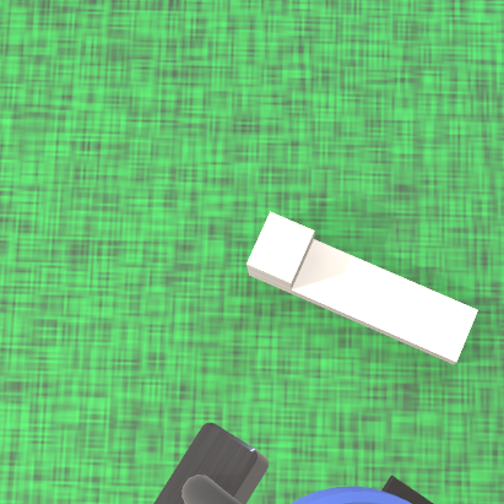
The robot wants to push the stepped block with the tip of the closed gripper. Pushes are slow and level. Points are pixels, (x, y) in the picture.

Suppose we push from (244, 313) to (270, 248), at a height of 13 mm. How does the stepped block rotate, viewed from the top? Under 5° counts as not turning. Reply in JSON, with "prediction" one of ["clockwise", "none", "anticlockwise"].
{"prediction": "clockwise"}
